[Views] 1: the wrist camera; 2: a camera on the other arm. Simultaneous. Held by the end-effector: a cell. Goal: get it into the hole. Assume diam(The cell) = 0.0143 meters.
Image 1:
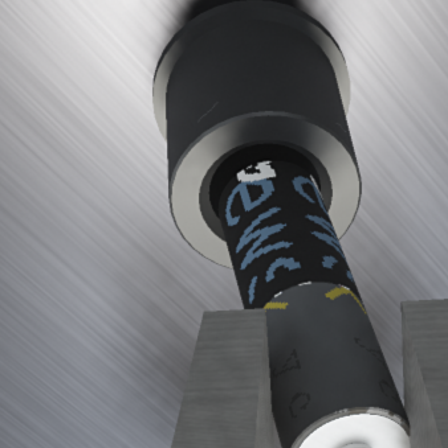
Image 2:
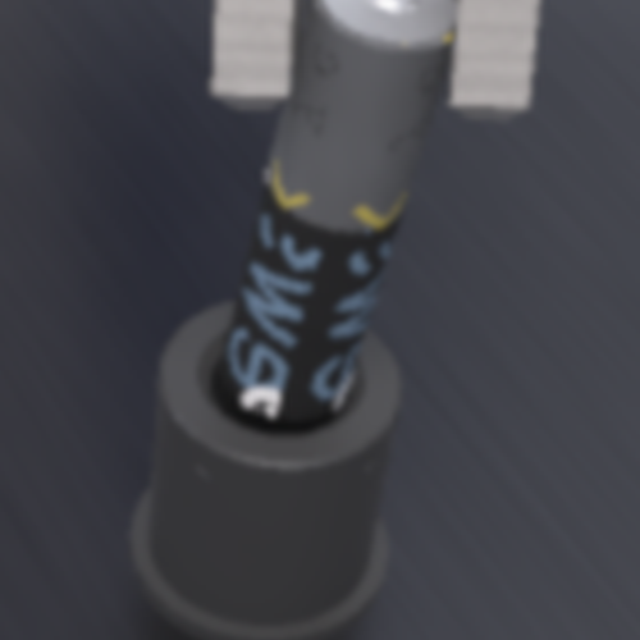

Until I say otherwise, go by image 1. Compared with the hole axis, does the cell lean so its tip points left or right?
Left
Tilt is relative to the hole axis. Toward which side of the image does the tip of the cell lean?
Left
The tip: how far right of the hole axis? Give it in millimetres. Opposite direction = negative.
0.3
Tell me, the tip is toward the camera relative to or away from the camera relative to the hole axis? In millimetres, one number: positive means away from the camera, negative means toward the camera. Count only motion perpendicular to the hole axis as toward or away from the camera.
0.5
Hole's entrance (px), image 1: (265, 197)
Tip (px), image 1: (268, 203)
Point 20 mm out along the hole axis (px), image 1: (278, 285)
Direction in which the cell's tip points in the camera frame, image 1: [-0.16, -0.63, 0.76]
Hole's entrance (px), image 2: (280, 376)
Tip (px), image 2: (284, 374)
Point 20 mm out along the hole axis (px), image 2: (298, 238)
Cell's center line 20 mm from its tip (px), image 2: (322, 239)
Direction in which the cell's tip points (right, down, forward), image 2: [-0.12, 0.62, 0.77]
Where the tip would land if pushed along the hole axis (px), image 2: (283, 379)
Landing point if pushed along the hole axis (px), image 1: (268, 200)
